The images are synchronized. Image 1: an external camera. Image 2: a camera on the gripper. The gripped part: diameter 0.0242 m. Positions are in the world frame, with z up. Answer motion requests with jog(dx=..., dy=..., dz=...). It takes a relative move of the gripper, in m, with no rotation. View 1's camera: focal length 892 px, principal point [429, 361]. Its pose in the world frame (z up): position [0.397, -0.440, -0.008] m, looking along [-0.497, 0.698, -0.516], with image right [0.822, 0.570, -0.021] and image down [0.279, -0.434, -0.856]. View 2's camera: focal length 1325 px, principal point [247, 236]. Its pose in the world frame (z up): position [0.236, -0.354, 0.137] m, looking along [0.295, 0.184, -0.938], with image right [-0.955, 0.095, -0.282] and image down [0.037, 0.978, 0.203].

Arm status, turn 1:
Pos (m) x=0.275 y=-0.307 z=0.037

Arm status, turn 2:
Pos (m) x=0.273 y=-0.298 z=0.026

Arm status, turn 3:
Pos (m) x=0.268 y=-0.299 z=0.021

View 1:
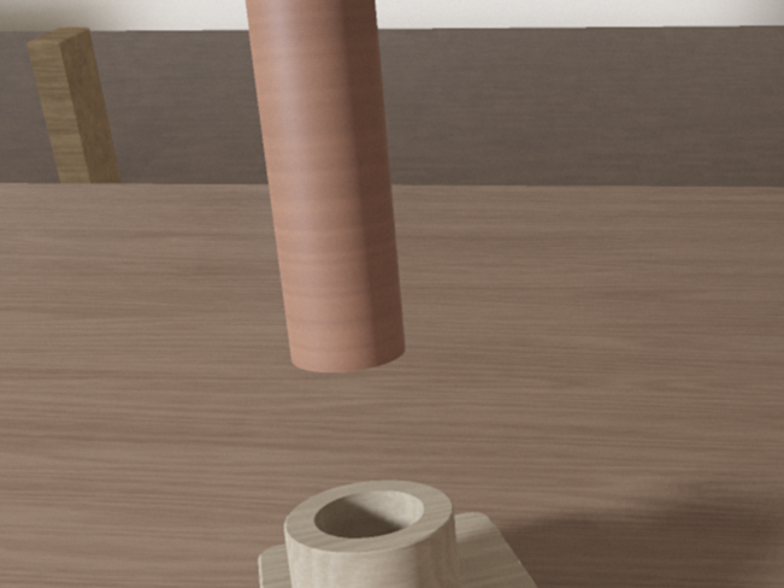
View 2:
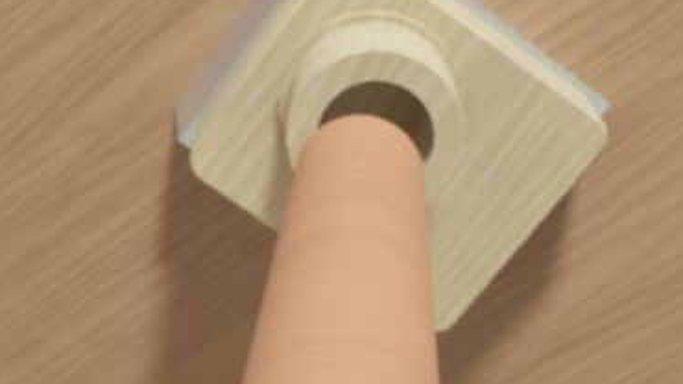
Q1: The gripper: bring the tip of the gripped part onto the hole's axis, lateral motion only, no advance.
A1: jog(dx=-0.004, dy=0.005, dz=-0.002)
